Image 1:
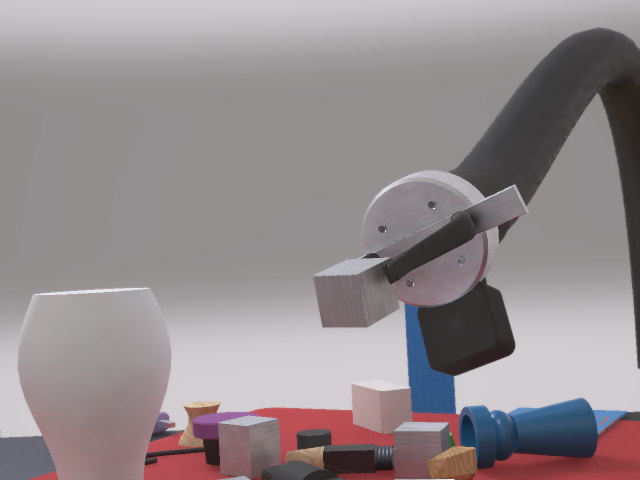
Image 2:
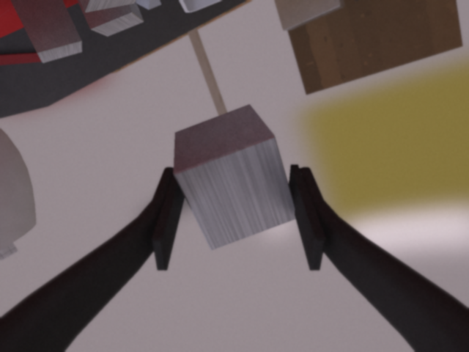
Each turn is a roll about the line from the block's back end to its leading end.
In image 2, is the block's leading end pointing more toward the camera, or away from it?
away
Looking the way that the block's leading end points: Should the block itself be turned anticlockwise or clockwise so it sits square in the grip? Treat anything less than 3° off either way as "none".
clockwise
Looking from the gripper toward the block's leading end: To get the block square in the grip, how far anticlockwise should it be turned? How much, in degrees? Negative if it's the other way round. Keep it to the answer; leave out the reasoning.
-18.7
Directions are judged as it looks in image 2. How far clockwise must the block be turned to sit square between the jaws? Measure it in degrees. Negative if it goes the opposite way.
18.7
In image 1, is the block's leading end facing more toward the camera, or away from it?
toward
